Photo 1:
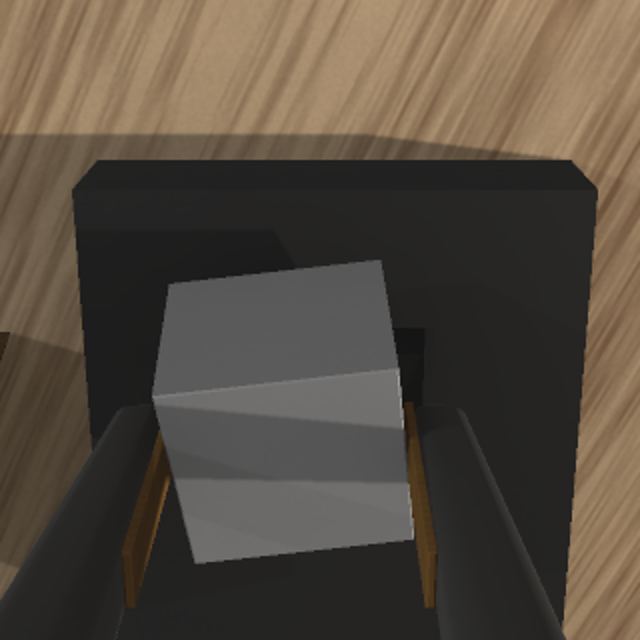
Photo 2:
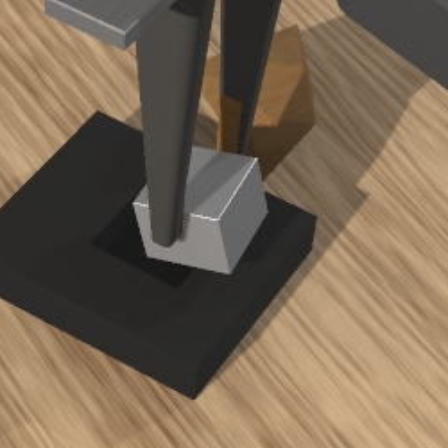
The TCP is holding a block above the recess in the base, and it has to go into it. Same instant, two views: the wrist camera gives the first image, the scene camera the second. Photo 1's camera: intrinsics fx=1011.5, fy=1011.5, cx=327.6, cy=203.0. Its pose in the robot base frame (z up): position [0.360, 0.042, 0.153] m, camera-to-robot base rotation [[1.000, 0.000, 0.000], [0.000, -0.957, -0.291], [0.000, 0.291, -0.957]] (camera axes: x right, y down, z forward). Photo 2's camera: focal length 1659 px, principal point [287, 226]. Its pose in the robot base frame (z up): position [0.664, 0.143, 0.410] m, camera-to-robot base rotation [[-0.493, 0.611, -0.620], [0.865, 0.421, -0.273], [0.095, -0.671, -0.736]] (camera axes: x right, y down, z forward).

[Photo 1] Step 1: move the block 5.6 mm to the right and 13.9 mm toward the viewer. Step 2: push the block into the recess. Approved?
No. That move goes the wrong way. Tilt the block's rear end 3° to the left and 13° toward the viewer, pivoting on its leading end. Roll it 6° clockwise, as seen from its rear end. Move the block 5.6 mm to the right and 13.9 mm away from the viewer. Then slide it straight in.
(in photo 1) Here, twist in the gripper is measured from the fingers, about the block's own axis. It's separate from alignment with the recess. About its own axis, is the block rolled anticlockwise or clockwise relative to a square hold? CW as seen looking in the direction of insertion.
anticlockwise
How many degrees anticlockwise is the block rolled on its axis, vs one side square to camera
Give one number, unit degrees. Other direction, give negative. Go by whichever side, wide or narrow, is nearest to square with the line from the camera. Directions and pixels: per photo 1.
+6
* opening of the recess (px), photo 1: [323, 427]
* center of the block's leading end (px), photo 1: [288, 353]
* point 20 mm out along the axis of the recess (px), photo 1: [322, 503]
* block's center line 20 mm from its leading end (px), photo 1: [290, 454]
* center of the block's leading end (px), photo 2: [208, 234]
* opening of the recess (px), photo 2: [161, 234]
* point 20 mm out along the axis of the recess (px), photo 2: [163, 190]
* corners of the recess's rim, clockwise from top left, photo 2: [146, 182], [231, 224], [177, 288], [89, 244]
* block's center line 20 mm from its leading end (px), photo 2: [197, 187]
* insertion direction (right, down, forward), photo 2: [-0.09, 0.67, 0.74]
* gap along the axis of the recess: 4.2 mm
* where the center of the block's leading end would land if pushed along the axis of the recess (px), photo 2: [207, 243]
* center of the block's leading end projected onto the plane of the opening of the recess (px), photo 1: [289, 341]
